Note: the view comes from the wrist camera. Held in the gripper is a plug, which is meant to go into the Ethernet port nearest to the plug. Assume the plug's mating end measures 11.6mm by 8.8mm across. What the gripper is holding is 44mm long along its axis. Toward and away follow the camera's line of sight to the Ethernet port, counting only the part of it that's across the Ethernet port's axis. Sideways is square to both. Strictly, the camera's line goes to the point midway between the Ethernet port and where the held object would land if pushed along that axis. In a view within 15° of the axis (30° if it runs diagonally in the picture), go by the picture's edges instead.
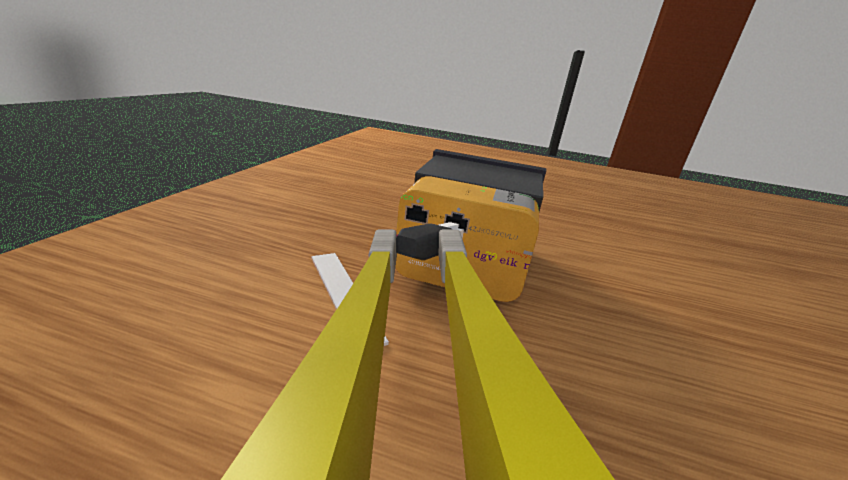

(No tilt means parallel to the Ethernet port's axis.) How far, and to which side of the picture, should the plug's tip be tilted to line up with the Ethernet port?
20° to the left

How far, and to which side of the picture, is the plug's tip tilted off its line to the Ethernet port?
20° to the right

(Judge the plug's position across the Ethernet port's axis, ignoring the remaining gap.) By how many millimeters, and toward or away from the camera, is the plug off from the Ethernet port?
2 mm toward the camera.

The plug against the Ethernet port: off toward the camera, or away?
toward the camera

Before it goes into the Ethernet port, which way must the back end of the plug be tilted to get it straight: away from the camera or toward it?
The back end must be tilted 6° away from the camera.

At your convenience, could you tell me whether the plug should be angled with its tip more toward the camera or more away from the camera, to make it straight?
Toward

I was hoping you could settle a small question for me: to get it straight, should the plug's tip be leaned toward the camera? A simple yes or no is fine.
Yes

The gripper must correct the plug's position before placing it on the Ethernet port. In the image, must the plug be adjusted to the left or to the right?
To the left

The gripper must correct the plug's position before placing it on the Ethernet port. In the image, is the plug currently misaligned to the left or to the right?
To the right

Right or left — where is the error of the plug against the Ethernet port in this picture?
Right

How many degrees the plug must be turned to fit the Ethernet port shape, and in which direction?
5° clockwise

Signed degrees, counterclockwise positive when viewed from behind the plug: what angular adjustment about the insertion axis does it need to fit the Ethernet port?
-5

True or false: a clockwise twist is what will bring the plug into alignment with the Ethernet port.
True
